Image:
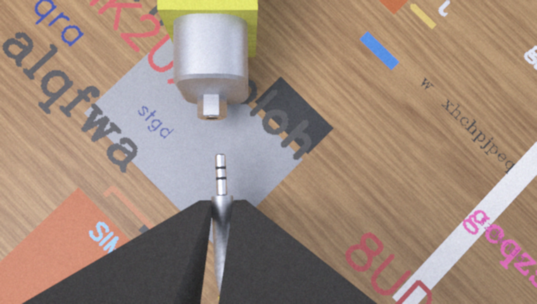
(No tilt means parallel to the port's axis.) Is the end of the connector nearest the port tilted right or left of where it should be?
left
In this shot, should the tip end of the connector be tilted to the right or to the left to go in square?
It should be tilted to the right.
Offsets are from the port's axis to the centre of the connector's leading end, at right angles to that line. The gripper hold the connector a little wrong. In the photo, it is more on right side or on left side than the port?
Right side
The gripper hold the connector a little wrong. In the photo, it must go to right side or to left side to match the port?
Left side
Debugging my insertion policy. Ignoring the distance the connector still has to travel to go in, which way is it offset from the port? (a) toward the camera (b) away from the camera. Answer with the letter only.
a
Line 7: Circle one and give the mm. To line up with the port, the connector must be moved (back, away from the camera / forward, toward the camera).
Back, away from the camera, 3.5 mm
